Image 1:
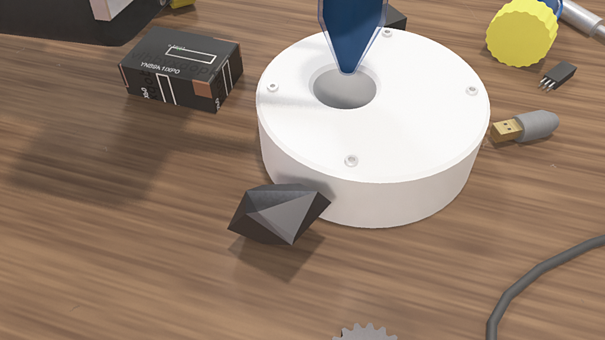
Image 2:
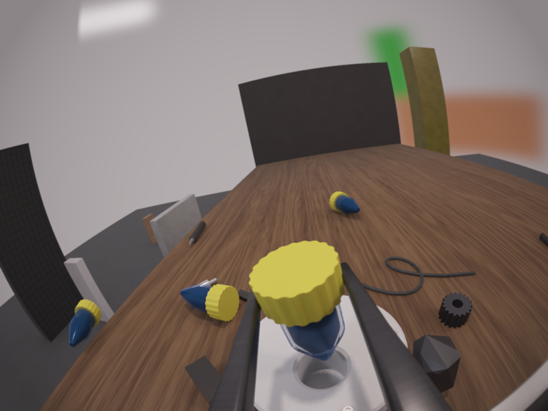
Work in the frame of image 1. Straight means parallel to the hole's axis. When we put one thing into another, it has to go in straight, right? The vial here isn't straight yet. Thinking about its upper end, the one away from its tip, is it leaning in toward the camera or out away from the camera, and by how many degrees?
Out away from the camera, 7 degrees.
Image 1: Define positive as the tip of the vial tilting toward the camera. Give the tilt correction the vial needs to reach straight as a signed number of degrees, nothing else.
-7
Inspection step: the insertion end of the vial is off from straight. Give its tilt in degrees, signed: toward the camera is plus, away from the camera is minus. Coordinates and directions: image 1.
7°
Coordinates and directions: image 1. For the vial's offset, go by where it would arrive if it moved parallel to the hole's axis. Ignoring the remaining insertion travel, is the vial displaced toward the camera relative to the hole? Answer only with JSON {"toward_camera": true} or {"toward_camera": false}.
{"toward_camera": true}
